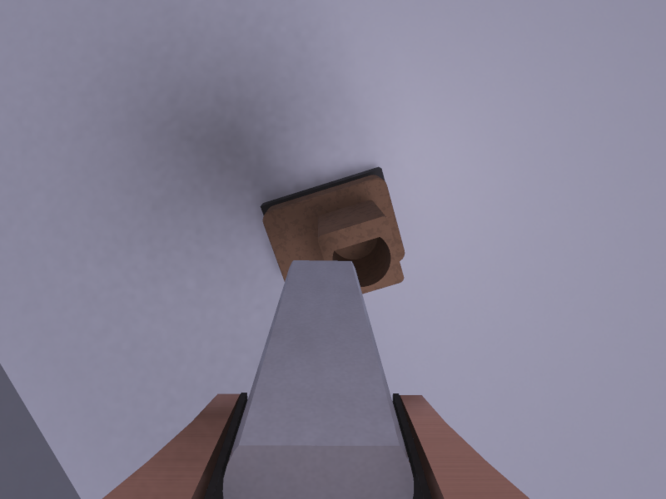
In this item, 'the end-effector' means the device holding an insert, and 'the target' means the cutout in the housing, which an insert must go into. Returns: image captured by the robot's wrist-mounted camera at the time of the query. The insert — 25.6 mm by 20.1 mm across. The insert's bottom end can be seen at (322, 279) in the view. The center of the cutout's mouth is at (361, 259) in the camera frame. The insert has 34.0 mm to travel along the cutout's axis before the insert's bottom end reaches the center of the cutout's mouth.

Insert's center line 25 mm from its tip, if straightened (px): (322, 308)
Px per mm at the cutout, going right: 2.2

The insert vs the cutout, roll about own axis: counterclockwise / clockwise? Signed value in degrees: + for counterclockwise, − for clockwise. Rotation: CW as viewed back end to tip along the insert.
-18

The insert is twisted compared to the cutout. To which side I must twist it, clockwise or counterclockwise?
Counterclockwise
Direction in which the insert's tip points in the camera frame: [-0.02, -0.22, 0.97]

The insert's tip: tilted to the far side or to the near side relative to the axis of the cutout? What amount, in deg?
3 degrees to the far side

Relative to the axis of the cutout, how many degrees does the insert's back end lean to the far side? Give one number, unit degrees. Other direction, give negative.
-3

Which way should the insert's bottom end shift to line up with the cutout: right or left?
Right

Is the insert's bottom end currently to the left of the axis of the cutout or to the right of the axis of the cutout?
Left

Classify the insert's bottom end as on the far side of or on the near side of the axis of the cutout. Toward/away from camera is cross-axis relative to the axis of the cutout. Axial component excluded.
Near side
